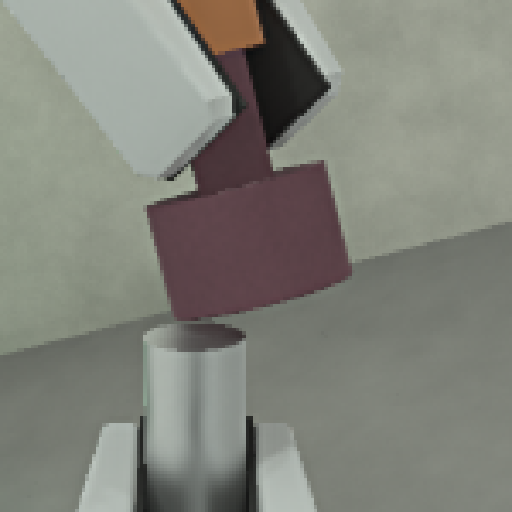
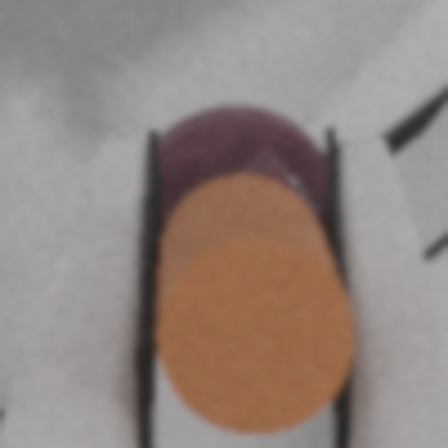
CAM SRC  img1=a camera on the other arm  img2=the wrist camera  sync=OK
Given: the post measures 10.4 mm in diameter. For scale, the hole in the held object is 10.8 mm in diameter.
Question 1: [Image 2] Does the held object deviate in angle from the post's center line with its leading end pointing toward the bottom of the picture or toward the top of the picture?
up

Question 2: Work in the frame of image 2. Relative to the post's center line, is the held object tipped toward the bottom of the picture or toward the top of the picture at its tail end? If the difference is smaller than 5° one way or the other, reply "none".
down

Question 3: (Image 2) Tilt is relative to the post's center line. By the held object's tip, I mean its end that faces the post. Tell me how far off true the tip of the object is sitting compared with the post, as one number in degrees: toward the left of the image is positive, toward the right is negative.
2°
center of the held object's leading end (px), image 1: (263, 296)
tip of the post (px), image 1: (194, 336)
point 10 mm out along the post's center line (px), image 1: (192, 240)
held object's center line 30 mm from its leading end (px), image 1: (191, 14)
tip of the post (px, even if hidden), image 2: (328, 243)
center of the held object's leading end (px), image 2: (235, 211)
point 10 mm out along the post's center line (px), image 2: (332, 228)
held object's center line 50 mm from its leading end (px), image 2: (252, 314)
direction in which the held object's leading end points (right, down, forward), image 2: [-0.04, -0.02, 1.00]
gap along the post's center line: 0.27 cm
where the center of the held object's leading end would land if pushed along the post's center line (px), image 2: (235, 215)
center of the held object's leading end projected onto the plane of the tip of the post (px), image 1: (263, 321)
